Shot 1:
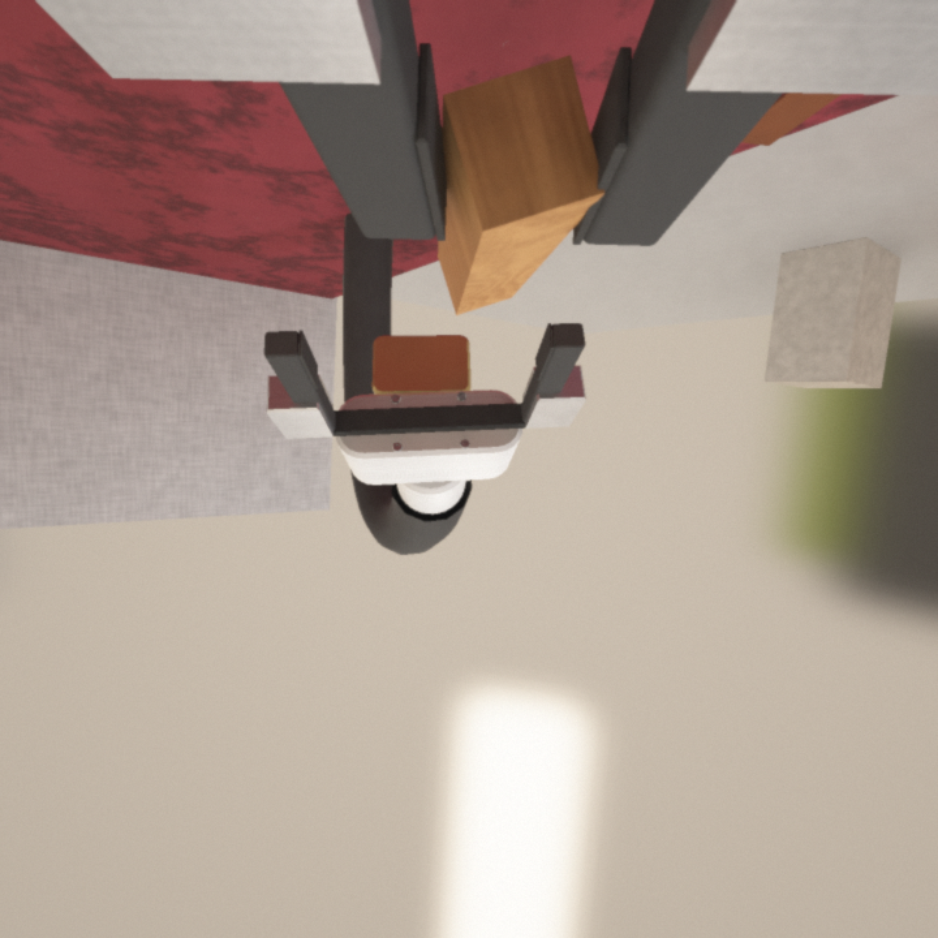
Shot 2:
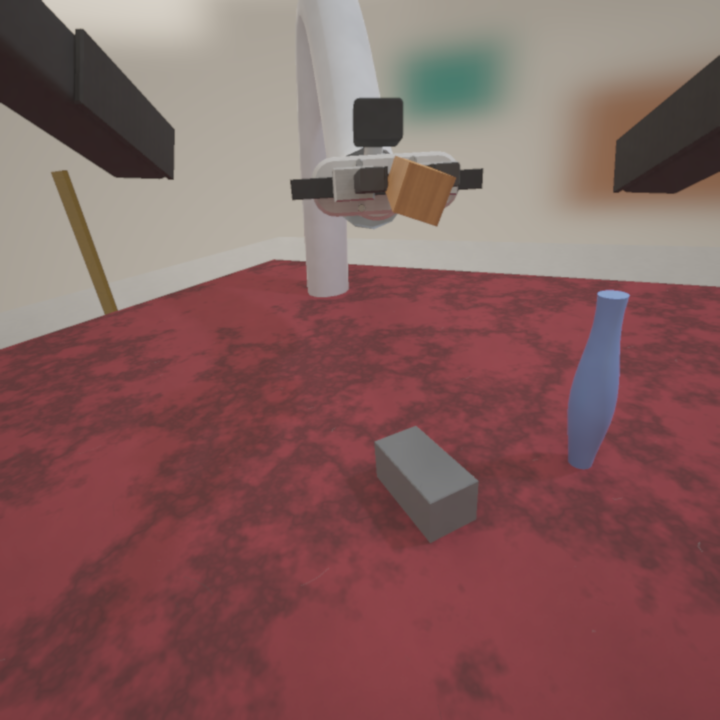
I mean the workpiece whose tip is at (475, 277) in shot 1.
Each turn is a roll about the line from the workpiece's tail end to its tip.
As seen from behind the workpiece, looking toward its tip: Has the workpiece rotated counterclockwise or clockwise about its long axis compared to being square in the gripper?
Counterclockwise

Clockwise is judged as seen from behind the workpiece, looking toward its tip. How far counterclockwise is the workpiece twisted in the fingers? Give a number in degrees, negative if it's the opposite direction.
+20

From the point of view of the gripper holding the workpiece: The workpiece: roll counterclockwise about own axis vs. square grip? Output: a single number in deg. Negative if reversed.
+20

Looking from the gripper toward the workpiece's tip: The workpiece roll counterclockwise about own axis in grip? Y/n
Yes
